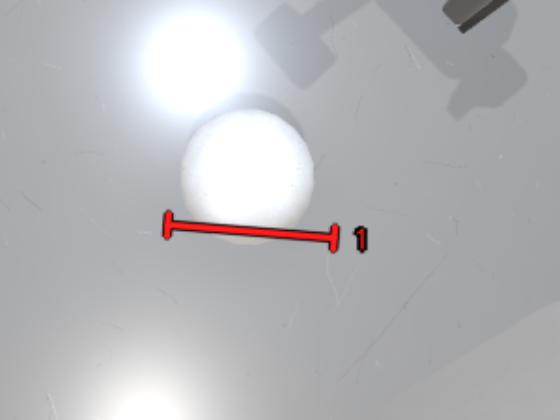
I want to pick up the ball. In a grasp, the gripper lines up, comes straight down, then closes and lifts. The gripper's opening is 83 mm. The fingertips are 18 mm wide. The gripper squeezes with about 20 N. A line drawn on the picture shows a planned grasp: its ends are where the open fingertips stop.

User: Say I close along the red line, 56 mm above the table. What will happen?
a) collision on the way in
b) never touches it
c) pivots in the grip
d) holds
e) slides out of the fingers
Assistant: e
